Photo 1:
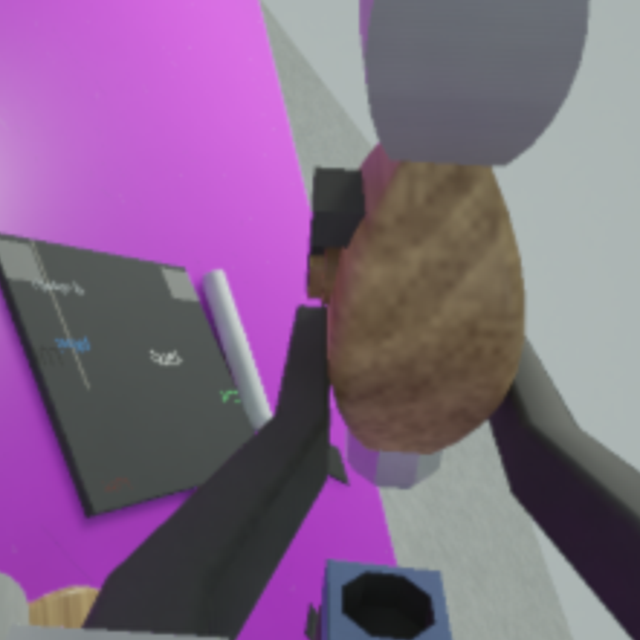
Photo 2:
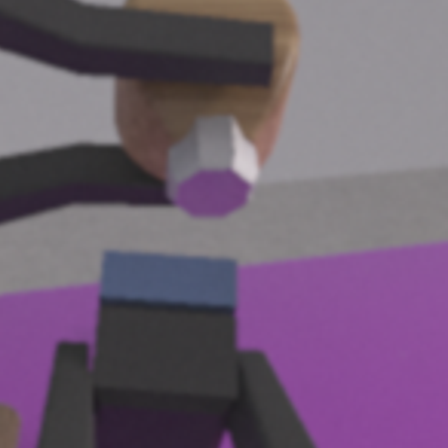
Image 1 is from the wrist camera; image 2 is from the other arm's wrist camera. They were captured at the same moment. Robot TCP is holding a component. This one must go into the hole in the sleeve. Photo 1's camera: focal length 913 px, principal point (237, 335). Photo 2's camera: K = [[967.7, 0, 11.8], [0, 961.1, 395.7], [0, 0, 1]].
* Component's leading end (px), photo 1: (390, 462)
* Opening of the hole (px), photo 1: (387, 604)
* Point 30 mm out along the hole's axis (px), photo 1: (419, 440)
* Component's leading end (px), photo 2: (212, 194)
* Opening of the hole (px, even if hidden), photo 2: (164, 291)
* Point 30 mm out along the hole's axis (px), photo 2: (172, 140)
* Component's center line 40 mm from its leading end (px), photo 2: (197, 28)
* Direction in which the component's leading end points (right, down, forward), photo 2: [-0.04, 0.85, -0.52]
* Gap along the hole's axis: 21.2 mm
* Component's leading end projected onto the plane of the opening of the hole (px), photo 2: (210, 303)
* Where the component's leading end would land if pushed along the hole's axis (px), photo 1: (370, 571)

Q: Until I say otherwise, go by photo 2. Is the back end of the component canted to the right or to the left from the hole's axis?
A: Left

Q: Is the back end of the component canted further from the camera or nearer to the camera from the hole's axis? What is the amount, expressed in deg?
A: Further, 1 deg

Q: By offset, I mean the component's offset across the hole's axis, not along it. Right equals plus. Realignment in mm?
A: -6.7 mm

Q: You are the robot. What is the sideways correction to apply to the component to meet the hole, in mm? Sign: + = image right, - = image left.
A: -6.7 mm

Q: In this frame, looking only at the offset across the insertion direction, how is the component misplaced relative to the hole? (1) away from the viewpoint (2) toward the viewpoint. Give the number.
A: 1
